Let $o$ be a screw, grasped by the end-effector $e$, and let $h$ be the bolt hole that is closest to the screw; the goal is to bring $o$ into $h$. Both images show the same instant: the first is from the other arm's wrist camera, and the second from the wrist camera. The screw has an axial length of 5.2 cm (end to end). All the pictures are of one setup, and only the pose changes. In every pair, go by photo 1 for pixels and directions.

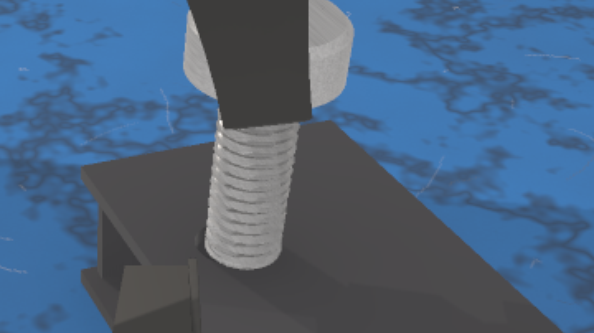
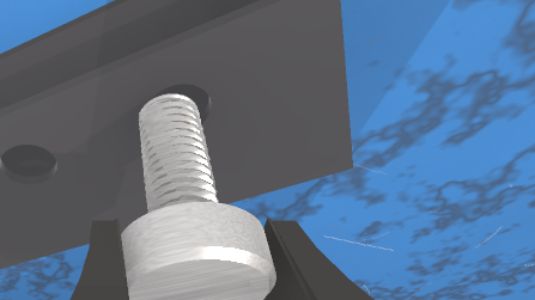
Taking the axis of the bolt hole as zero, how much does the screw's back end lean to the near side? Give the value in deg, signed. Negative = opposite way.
1
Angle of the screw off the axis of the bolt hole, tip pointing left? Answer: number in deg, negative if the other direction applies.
2
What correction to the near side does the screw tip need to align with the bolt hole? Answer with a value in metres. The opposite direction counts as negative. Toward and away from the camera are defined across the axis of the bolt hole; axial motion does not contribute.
-0.003
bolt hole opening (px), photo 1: (236, 242)
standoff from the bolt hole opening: 0.000 m

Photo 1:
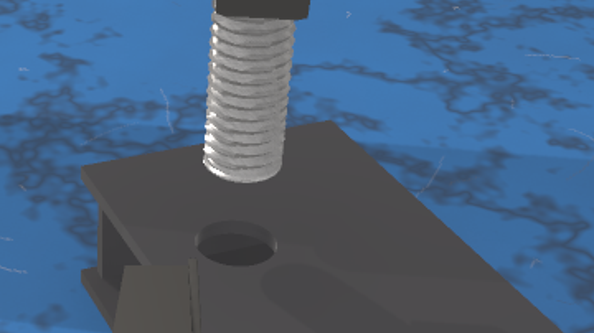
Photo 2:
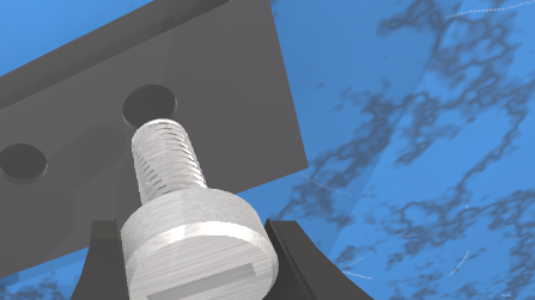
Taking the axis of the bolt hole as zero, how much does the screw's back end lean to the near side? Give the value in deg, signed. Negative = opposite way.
0
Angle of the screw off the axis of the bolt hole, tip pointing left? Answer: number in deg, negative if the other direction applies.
0
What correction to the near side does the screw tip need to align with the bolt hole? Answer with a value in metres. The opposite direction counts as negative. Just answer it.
0.000
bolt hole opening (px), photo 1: (236, 242)
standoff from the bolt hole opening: 0.019 m
